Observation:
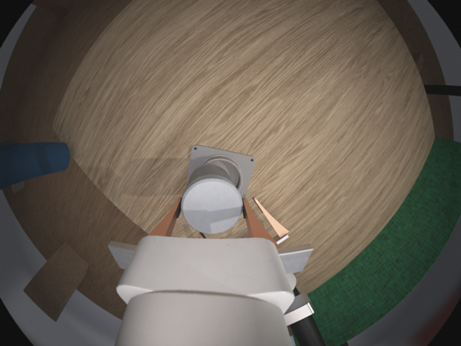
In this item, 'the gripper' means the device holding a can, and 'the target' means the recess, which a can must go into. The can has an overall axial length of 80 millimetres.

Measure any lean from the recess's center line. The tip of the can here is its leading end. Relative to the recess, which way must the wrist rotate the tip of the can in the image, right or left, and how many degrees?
Right, 6 degrees

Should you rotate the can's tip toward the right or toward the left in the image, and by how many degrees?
Toward the right, 6°

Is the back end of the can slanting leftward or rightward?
It slants rightward.

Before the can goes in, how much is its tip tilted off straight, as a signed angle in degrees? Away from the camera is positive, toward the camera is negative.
+5°

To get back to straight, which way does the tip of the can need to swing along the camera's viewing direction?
Toward the camera

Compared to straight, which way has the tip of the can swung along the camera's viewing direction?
Away from the camera

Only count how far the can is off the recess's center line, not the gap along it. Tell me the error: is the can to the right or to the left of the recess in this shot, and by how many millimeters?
To the left, 13.9 millimeters
